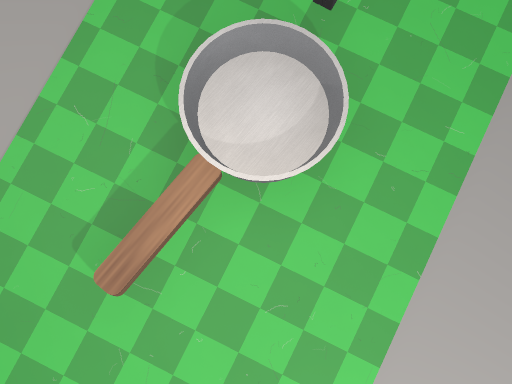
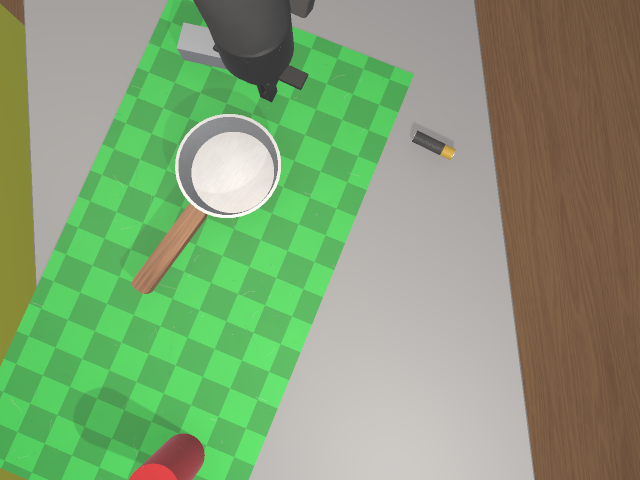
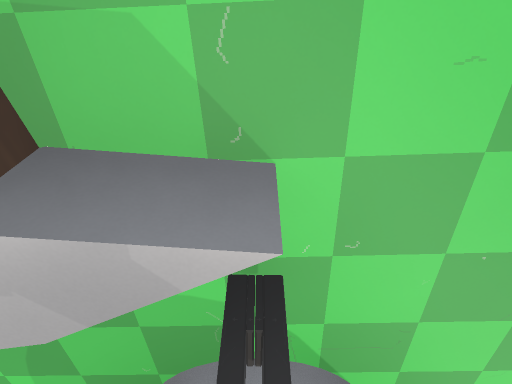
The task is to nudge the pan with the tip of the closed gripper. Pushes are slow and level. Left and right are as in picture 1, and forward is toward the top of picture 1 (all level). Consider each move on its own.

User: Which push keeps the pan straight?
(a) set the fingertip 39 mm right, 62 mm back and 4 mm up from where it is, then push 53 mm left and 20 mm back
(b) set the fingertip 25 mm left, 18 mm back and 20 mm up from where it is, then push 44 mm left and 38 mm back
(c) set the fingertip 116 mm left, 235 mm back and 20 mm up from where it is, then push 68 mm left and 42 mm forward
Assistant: (a)

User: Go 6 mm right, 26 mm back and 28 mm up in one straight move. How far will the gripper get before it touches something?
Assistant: All the way

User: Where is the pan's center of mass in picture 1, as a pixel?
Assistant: (254, 119)

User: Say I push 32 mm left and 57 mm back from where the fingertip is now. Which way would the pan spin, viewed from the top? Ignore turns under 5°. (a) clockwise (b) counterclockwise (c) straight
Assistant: c

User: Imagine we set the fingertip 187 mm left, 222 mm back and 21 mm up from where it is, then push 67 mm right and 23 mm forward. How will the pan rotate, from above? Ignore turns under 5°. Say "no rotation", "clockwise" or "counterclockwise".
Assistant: counterclockwise

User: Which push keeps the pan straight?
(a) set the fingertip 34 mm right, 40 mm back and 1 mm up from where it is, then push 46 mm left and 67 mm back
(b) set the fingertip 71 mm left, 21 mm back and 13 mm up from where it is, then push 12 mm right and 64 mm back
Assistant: (b)

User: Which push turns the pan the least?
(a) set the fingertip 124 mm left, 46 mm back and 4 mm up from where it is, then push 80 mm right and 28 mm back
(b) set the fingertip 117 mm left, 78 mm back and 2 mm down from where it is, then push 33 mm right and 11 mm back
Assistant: (b)
